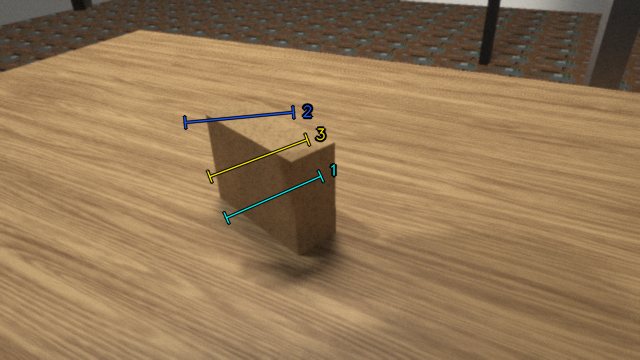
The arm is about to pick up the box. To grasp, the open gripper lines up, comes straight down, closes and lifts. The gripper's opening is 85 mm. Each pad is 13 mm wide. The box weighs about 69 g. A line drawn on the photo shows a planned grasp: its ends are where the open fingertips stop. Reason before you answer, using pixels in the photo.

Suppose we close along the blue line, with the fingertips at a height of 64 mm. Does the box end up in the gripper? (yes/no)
Open fingertips: [185, 122] and [293, 112]
Way in: clear.
The fingers overlap it by 11 mm from their tips.
They meet a corner or a slope.
That's too steep for friction to hold.
Answer: no
